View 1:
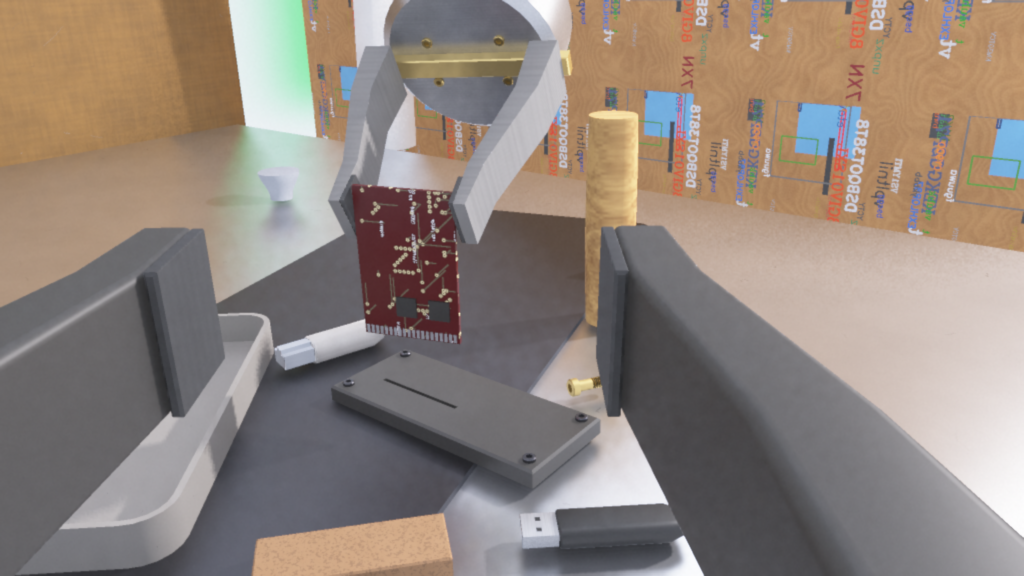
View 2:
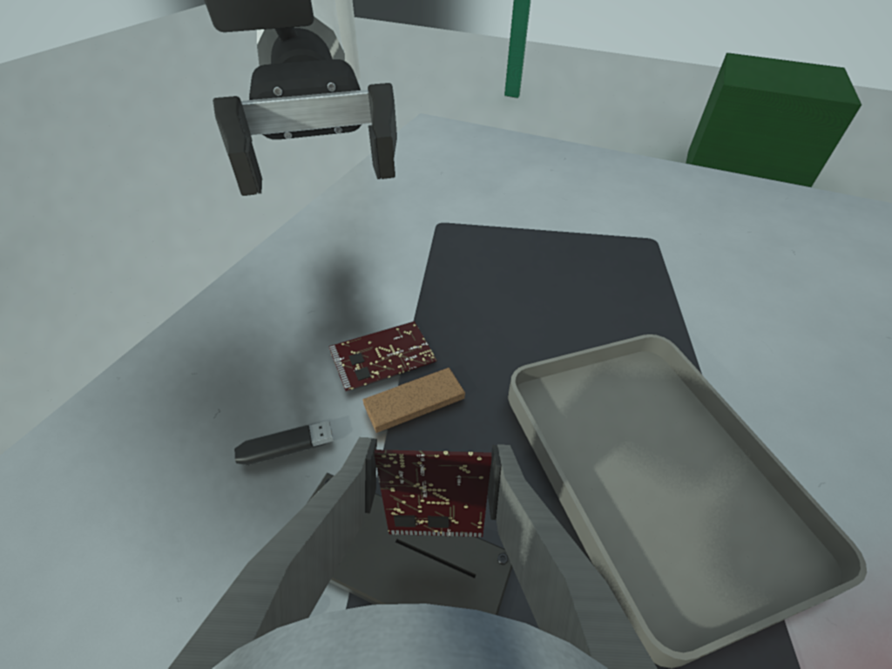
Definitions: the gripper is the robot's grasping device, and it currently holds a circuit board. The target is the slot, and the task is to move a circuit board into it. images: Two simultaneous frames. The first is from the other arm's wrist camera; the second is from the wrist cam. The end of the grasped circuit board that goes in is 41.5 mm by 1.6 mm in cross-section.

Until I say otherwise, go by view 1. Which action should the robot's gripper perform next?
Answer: Swing the circuit board's tail end 3 deg away from the viewer, pivoting on its tip. Twist it 21 deg clockwise, as seen from its tail end. Shift the circuit board 0.9 mm to the right and 0.7 mm away from the viewer. Then push it straight in.
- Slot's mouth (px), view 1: [419, 392]
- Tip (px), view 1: [413, 337]
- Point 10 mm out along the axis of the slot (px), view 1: [417, 371]
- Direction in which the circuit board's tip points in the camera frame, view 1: [0.02, 0.91, 0.41]
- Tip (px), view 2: [435, 534]
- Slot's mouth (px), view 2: [434, 557]
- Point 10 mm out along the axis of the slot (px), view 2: [434, 550]
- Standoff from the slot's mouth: 26.3 mm
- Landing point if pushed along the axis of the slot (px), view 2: [435, 555]
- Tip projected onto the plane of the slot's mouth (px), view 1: [417, 393]
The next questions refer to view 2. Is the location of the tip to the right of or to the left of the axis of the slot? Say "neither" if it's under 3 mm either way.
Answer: neither
